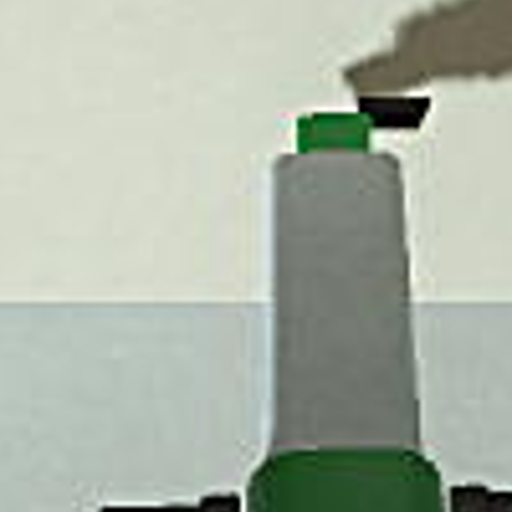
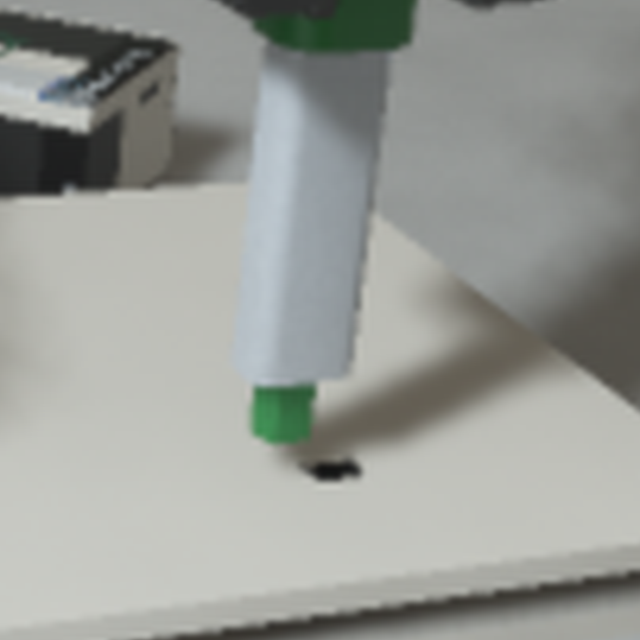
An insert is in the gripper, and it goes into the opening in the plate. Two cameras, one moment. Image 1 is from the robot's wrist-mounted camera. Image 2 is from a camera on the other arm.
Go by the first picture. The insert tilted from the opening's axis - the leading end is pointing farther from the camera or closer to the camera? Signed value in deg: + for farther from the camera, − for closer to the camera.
0

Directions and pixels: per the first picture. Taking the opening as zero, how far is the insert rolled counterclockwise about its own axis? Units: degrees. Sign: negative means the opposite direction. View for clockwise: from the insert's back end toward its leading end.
3

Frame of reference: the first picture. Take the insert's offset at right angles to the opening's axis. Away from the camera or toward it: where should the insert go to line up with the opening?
Away from it

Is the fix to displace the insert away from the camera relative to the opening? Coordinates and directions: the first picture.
Yes

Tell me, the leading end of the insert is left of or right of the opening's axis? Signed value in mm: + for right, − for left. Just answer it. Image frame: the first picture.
-4

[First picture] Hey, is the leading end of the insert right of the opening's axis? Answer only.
No
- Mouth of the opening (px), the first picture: [392, 114]
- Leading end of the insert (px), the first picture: [333, 128]
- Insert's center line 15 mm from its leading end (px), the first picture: [338, 289]
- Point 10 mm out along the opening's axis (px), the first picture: [399, 214]
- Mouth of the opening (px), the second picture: [334, 471]
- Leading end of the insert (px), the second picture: [283, 436]
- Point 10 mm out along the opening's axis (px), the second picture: [349, 352]
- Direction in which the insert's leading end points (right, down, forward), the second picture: [-0.07, 0.90, 0.42]
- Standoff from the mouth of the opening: 3 mm
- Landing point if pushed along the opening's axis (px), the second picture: [279, 470]
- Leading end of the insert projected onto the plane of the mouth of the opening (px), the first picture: [332, 100]
